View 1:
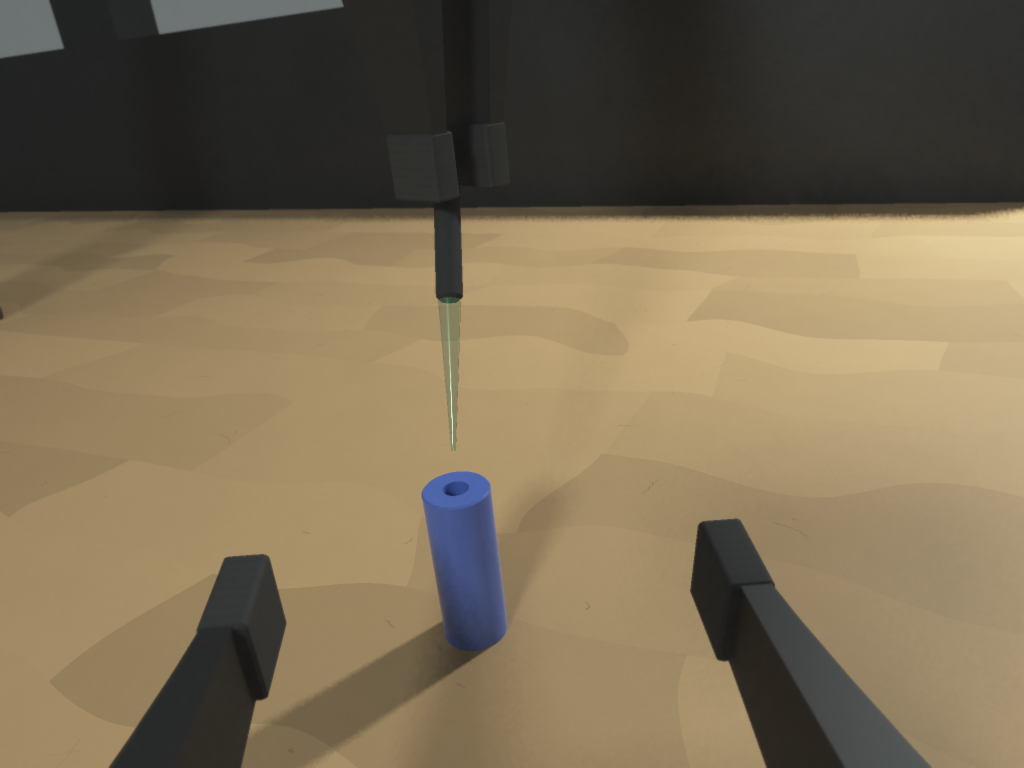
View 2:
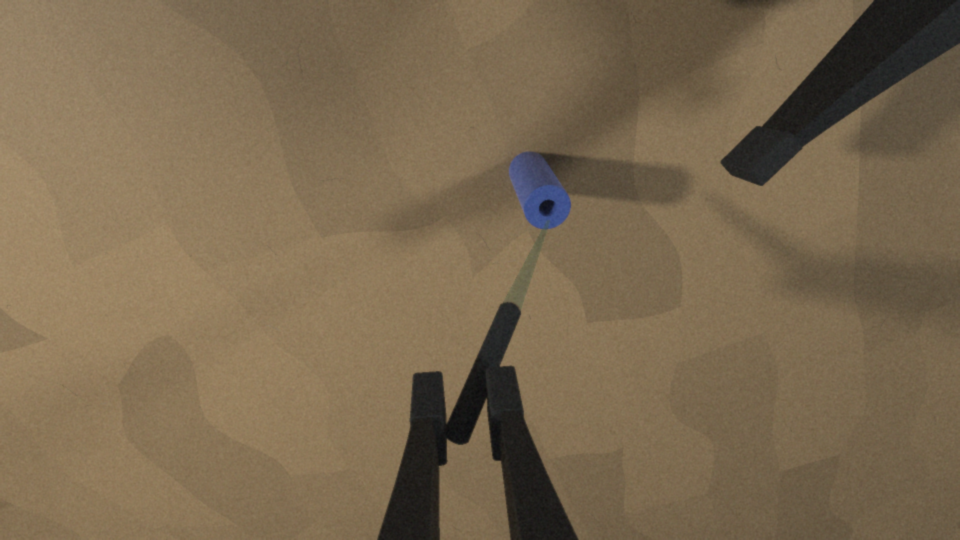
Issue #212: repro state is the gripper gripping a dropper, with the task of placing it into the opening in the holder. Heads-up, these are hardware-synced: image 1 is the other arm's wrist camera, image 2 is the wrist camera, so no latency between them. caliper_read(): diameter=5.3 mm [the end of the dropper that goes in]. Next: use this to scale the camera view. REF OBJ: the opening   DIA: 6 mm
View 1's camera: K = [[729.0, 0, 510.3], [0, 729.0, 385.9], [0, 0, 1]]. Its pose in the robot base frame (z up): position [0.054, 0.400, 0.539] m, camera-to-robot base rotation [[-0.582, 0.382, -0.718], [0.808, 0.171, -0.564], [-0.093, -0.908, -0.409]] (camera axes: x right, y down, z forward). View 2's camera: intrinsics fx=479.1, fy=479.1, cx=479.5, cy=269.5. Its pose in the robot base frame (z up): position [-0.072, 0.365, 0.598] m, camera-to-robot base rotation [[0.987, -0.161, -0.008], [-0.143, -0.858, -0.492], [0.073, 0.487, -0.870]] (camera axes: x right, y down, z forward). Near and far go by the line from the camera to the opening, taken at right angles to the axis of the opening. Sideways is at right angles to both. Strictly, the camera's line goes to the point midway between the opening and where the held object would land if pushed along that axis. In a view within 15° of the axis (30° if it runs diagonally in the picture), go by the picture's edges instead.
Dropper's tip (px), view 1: [453, 450]
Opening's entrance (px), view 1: [455, 488]
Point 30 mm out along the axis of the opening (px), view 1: [438, 366]
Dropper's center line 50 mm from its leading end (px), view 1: [447, 238]
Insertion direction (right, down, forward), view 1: [0.09, 0.91, 0.41]
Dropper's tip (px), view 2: [548, 221]
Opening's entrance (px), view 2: [547, 208]
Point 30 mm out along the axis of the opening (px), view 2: [569, 248]
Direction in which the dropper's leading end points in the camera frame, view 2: [0.37, -0.74, 0.56]
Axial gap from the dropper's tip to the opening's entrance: 8.8 mm
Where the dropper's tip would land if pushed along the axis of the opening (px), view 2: [543, 210]
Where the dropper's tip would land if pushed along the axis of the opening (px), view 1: [458, 484]
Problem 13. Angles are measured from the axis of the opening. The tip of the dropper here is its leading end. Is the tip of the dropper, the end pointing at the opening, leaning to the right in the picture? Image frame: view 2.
Yes
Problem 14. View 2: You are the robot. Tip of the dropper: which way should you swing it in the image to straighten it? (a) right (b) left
b
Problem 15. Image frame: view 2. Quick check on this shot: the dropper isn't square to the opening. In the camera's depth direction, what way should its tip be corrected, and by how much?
Away from the camera, 8°
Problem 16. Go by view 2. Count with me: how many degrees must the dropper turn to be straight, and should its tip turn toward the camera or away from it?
8 degrees, away from the camera.
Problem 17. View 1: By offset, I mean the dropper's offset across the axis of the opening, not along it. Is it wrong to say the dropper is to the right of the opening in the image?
No
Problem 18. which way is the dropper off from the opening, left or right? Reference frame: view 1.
right
